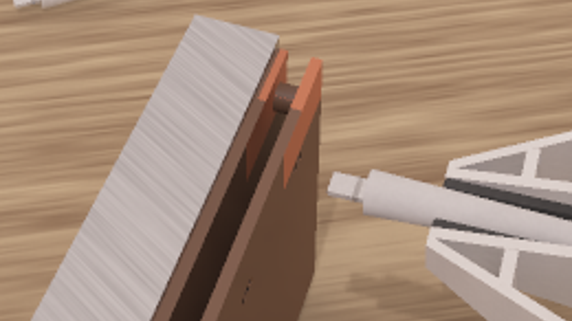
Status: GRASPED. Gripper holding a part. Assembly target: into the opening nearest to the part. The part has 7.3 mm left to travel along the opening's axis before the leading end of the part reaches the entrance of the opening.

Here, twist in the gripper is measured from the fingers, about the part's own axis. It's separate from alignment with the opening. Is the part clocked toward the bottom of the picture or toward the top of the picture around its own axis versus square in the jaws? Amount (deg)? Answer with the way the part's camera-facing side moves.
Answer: Hard to tell from this view: somewhere between 29.0° up and 11.0° down. I'd look again from closer, or from another side.
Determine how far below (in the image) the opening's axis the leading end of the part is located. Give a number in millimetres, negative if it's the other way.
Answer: 1.6
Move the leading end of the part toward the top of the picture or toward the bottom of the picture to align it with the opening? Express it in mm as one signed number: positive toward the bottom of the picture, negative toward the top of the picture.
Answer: -1.6
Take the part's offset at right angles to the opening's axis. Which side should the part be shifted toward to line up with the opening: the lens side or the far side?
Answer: the far side
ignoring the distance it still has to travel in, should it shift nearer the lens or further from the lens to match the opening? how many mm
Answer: further from the lens, 7.7 mm
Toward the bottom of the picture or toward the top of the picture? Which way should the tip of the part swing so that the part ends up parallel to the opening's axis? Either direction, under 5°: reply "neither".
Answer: neither
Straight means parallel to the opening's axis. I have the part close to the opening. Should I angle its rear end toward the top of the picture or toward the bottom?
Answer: Bottom
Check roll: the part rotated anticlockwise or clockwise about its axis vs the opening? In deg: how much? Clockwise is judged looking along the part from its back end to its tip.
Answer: Can't tell exactly from this view: probably between 20.0° clockwise and 19.0° anticlockwise. A closer look or another angle would help.
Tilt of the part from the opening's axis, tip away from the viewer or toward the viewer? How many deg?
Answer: 3.7° away
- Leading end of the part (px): (330, 183)
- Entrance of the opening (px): (297, 163)
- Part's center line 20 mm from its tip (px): (455, 211)
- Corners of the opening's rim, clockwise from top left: (301, 150), (301, 156), (293, 176), (293, 171)
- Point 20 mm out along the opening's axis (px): (415, 196)
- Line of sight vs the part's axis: 77.5°
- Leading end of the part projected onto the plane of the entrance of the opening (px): (286, 170)
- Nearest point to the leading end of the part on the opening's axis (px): (340, 175)
